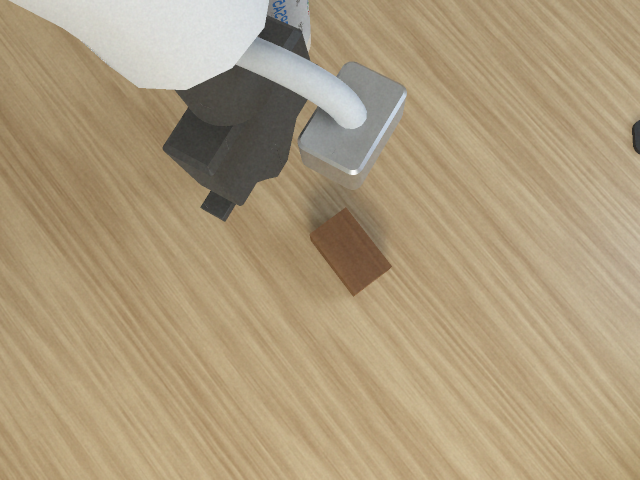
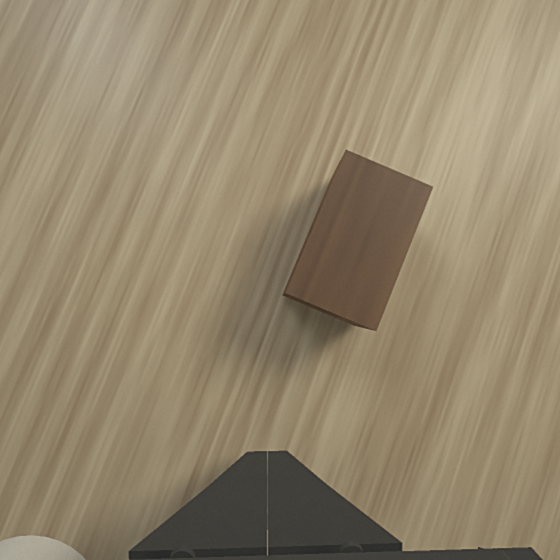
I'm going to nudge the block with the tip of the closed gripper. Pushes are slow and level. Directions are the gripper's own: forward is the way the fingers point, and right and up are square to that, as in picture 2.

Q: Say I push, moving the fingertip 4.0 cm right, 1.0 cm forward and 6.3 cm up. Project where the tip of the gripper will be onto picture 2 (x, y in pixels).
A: (372, 280)

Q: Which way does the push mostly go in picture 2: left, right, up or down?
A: up

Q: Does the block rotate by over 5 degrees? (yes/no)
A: yes
